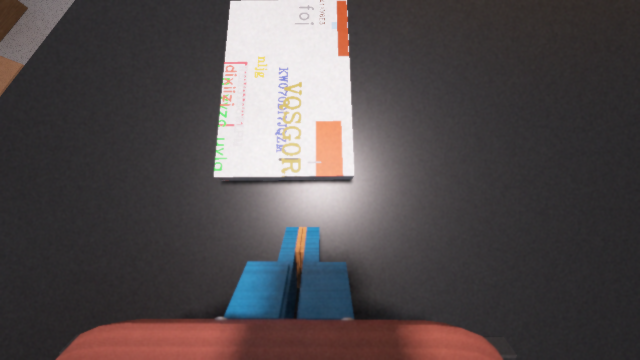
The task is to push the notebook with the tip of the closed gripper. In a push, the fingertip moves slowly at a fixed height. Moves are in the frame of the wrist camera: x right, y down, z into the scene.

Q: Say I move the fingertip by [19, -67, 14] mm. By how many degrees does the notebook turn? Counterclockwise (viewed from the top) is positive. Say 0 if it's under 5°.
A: 13

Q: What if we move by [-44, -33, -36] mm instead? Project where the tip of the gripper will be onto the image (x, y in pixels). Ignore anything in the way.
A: [187, 188]
